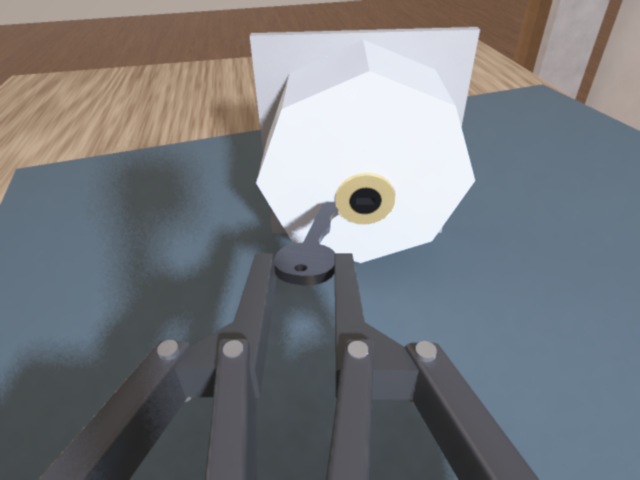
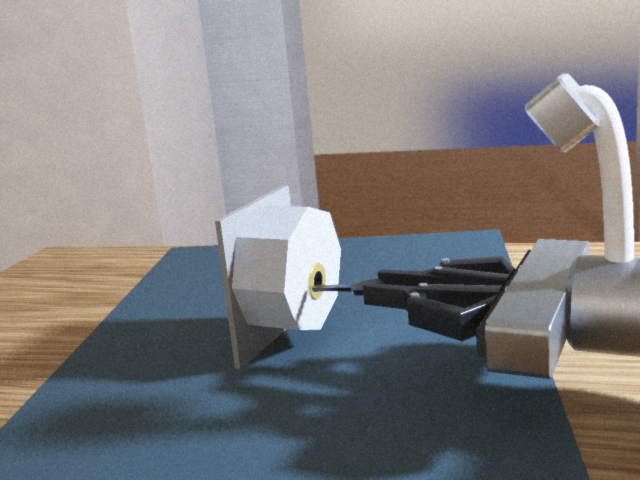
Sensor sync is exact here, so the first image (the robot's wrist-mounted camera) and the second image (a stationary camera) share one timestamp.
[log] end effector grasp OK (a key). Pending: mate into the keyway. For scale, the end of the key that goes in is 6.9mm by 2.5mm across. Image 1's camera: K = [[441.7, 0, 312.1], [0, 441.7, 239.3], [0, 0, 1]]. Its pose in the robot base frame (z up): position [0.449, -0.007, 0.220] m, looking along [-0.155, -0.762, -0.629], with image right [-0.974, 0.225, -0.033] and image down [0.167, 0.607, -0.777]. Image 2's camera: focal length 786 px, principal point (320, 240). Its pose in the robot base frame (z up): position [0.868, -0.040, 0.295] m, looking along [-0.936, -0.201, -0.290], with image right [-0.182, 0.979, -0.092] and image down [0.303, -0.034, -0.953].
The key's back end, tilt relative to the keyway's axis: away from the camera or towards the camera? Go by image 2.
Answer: towards
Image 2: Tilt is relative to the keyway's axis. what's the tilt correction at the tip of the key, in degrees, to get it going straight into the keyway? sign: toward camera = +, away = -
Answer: +14°
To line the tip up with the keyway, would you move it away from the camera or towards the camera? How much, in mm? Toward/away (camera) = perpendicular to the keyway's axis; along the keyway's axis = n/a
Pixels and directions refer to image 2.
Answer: away, 12 mm
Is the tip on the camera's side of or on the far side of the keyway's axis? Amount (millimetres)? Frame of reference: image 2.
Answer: camera's side, 12 mm
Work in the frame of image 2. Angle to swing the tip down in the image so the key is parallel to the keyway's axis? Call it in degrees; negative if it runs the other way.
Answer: -4
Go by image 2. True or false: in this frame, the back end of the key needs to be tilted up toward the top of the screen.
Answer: False
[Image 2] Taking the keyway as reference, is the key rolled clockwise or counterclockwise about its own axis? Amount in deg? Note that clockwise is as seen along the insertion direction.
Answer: 0 degrees
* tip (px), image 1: (332, 204)
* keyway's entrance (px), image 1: (365, 201)
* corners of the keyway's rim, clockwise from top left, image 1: (355, 198), (375, 197), (374, 204), (355, 204)
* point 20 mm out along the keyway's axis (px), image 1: (368, 232)
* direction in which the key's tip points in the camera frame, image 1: [0.23, -0.48, 0.84]
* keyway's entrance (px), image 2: (318, 280)
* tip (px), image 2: (312, 288)
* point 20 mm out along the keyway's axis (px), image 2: (346, 283)
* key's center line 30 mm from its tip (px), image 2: (350, 287)
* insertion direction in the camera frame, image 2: [-0.90, -0.05, 0.43]
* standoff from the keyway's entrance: 2 mm
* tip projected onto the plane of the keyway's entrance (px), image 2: (309, 287)
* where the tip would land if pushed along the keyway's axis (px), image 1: (332, 201)
